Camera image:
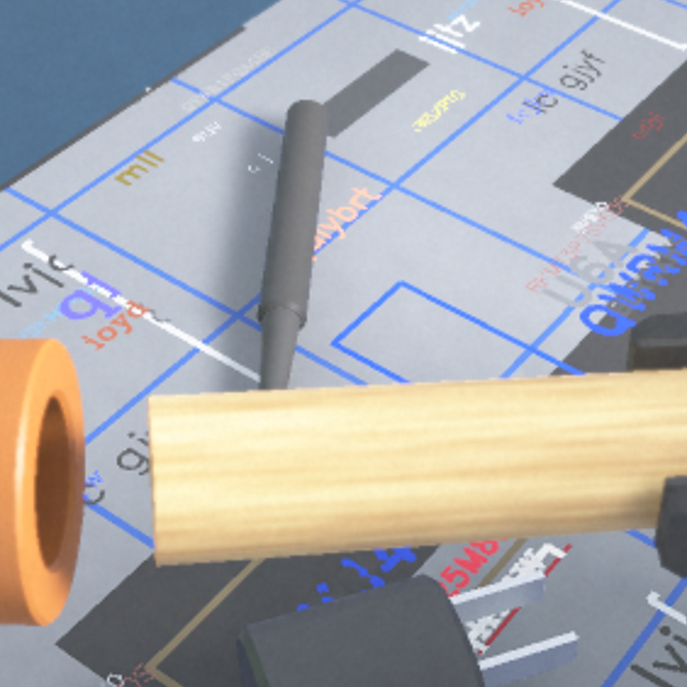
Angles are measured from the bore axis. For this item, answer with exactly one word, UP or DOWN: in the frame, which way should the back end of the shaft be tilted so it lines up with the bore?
DOWN
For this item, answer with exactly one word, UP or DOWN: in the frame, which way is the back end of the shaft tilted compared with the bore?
UP
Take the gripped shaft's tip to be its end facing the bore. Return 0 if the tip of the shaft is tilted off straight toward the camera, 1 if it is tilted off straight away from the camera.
0
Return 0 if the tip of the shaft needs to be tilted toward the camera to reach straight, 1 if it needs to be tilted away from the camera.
1
